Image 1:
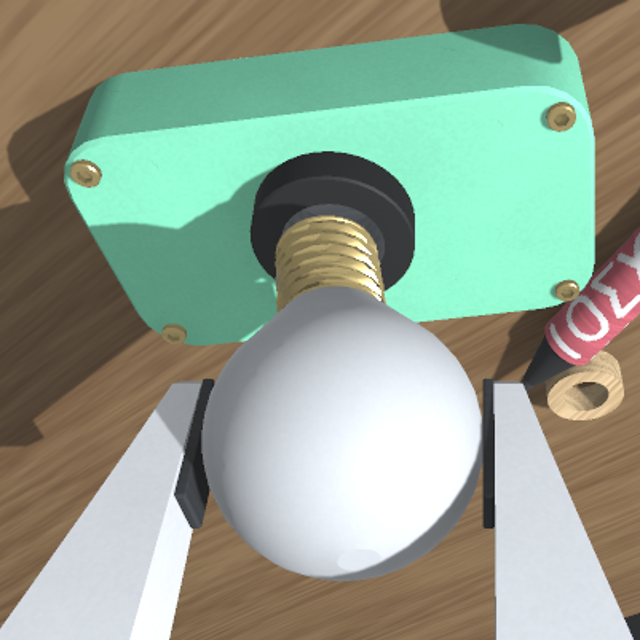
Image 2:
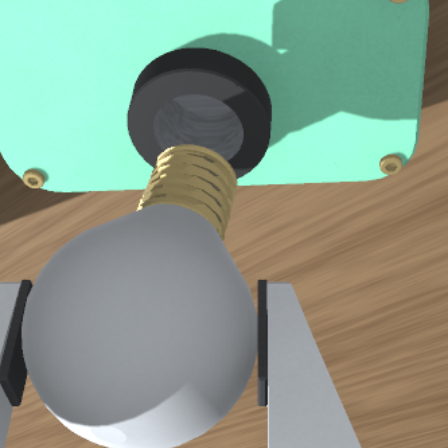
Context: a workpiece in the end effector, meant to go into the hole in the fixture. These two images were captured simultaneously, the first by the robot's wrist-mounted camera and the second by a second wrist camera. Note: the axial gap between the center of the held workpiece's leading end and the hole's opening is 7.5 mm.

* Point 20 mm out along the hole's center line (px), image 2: (186, 203)
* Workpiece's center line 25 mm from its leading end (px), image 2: (164, 271)
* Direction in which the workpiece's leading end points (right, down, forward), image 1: [-0.18, -0.78, 0.60]
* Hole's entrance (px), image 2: (198, 132)
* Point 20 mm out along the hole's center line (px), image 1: (327, 328)
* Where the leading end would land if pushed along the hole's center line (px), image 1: (328, 223)
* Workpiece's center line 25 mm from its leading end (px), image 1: (338, 366)
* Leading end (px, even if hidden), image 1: (326, 253)
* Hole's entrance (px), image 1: (333, 245)

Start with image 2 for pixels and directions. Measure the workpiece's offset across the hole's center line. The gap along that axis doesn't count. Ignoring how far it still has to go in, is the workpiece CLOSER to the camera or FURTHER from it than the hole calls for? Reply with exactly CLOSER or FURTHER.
FURTHER

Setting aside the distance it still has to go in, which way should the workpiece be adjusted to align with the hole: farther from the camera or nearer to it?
Nearer
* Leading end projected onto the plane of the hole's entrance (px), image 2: (200, 151)

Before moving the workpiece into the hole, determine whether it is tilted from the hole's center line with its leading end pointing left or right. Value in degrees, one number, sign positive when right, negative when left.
7

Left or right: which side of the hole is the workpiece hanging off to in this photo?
right

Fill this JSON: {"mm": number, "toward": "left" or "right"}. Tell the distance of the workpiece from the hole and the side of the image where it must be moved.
{"mm": 1.0, "toward": "left"}
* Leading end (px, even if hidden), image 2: (196, 176)

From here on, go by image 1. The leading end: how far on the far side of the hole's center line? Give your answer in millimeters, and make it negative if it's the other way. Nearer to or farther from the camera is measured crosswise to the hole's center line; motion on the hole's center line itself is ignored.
-4.6

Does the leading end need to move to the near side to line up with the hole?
No
